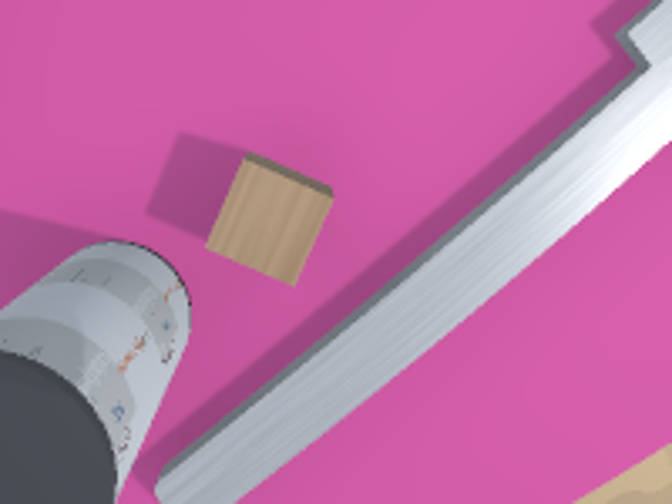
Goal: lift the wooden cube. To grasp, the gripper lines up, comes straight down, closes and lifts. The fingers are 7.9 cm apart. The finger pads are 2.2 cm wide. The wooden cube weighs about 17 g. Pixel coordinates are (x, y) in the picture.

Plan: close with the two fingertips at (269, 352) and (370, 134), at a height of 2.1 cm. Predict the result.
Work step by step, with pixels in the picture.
Way in: clear.
The fingers overlap it by 1.0 cm from their tips.
Width at the pads: 2.9 cm
Once gripped, the pads press on it head-on.
Weight: about 17 g
Center of mass: (271, 215), 1.3 cm horizontally from the middle of where it's gripped
The pads can hold that.
Answer: It's held firmly, and lifts cleanly.
